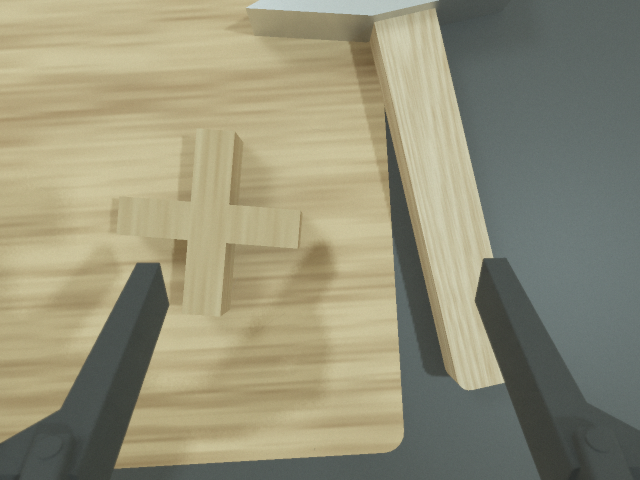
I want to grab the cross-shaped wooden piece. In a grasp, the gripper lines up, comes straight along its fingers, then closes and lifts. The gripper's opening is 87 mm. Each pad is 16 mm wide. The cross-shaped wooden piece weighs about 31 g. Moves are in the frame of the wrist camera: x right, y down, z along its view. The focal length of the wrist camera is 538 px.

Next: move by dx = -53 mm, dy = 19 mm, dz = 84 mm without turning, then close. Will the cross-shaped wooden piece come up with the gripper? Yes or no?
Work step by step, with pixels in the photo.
Open fingertips: [97, 312] and [298, 309]
Their height above the table: 12 mm
Way in: clear.
The fingers overlap it by 11 mm from their tips.
Width at the pads: 16 mm
Once gripped, the pads press on it about 5° from head-on.
Weight: about 31 g
Center of mass: [214, 223]
The pads can hold that.
Answer: Yes

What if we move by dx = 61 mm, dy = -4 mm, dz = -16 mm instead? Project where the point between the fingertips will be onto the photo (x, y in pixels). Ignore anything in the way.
[569, 272]

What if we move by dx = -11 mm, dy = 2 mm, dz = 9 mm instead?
[284, 285]

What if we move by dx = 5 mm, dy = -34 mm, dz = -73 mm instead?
[359, 84]

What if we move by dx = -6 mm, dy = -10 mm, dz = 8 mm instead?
[302, 246]

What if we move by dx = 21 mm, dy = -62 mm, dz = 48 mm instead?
[378, 103]

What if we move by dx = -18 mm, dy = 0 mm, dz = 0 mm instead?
[256, 282]
